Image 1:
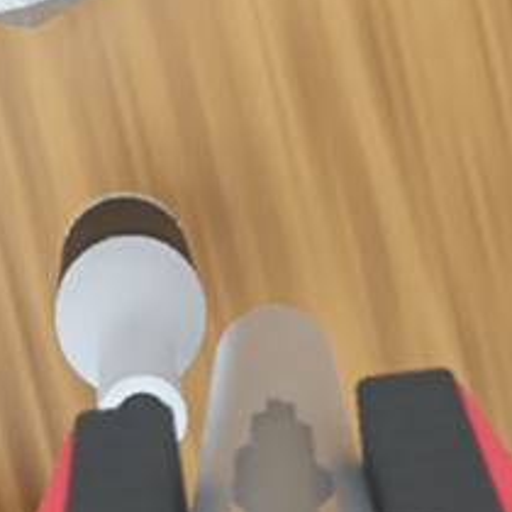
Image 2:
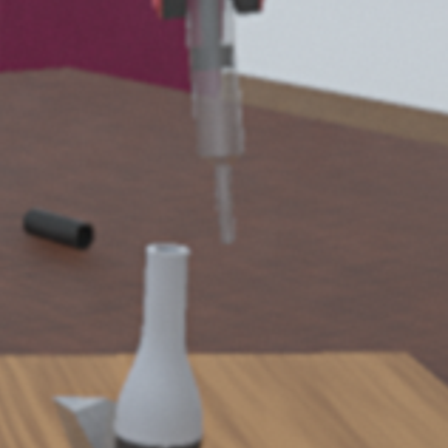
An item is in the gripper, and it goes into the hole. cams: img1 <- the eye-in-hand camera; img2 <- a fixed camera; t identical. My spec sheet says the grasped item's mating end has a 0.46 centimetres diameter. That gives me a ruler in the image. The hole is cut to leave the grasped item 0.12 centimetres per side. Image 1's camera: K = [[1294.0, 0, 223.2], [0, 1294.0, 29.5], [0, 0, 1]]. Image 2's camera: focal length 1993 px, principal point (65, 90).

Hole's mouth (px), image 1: (141, 419)
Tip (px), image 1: (273, 318)
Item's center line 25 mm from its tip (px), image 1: (275, 367)
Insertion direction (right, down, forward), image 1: [-0.10, -0.05, 0.99]
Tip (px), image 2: (227, 241)
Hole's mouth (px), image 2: (167, 249)
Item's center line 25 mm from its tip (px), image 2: (220, 148)
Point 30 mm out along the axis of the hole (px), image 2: (173, 137)
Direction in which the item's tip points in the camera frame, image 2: [0.08, 0.99, 0.06]
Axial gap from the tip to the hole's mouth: 0.4 mm
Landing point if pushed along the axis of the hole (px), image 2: (227, 242)
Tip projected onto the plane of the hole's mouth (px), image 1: (273, 317)
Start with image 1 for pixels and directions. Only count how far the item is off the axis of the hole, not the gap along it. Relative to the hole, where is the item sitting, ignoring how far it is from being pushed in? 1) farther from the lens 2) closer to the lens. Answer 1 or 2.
2
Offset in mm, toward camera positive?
7.4 mm
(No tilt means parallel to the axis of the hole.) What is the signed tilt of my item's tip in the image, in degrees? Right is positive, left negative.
6°
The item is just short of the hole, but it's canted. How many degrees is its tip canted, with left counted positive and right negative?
-6°
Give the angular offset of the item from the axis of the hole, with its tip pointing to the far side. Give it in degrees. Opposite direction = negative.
6
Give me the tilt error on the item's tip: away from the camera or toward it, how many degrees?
Away from the camera, 6°
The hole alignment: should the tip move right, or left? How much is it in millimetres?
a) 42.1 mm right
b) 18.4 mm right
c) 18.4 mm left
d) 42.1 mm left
c
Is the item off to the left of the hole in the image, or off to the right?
It's off to the right.
